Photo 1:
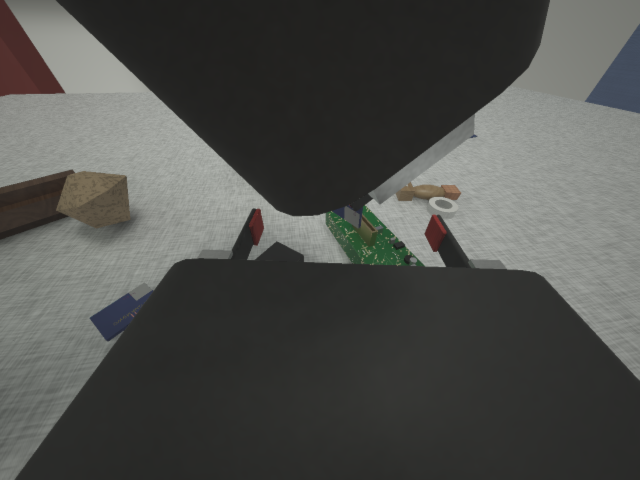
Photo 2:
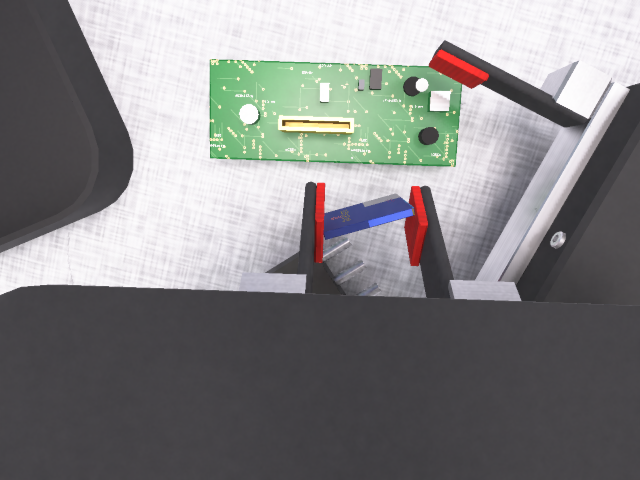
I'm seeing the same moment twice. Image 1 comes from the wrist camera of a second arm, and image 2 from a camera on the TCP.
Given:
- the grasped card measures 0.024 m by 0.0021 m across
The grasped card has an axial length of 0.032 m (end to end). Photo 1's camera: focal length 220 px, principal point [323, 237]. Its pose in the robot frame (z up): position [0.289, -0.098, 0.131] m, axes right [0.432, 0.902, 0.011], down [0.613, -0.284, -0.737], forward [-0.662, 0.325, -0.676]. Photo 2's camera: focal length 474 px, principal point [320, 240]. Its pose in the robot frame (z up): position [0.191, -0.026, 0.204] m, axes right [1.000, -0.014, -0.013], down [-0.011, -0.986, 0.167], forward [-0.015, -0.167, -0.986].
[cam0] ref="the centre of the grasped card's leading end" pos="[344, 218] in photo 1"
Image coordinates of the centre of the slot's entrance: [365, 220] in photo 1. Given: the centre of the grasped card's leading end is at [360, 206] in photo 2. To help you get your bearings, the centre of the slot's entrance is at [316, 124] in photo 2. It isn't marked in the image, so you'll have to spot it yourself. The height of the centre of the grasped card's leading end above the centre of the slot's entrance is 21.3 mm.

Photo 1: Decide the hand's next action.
Swing the grasped card's back end 2 degrees right, pivoting on its lower end. Roll it 18 degrees clockwise, as seen from its back end. Shift the grasped card 14 mm right and 28 mm away from the camera. Then guide it straight in.

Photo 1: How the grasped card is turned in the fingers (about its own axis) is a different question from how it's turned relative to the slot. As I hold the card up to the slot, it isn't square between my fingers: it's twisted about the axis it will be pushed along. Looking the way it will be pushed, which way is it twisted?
Counterclockwise
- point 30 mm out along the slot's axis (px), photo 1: [371, 184]
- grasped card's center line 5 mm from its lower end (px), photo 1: [344, 211]
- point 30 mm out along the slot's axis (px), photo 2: [314, 116]
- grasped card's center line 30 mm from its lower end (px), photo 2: [368, 222]
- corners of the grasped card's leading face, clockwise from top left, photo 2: [323, 213], [395, 193], [397, 199], [325, 219]
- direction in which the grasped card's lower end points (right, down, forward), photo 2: [0.01, -0.21, 0.98]
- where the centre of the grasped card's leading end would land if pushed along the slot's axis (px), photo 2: [356, 200]
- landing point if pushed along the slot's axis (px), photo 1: [341, 244]

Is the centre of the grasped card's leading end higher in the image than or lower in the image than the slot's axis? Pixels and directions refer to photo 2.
lower
